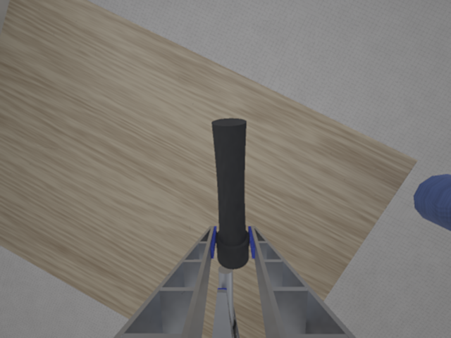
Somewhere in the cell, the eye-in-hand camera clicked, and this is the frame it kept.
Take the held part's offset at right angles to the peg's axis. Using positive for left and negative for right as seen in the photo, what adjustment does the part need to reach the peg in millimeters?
+4.8 mm

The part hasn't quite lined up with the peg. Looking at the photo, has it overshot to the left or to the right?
It has overshot to the right.

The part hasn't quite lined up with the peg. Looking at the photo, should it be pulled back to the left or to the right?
It should be pulled back to the left.

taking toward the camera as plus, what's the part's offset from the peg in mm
+6.0 mm

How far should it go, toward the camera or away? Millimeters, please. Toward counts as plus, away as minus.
-6.0 mm

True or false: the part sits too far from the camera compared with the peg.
False

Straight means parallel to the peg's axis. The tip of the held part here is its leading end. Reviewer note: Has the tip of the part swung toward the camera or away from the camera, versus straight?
The tip has swung 14° away from the camera.

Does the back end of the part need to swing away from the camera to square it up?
Yes
